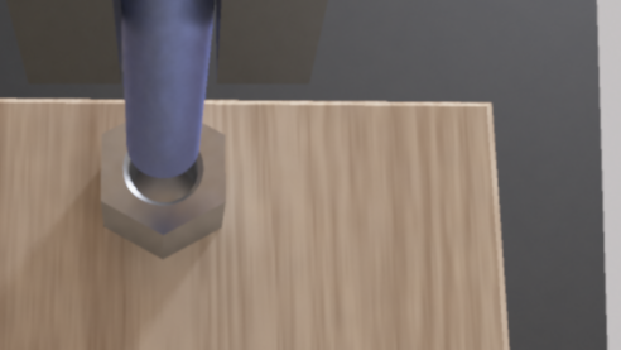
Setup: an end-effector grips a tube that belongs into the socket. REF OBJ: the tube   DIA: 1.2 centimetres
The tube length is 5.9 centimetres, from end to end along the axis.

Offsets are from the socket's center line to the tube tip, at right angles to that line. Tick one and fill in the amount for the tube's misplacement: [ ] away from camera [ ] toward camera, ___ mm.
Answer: Toward camera, 3.6 mm

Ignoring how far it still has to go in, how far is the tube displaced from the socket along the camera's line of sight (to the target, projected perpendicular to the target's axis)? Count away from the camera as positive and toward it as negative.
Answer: -3.6 mm
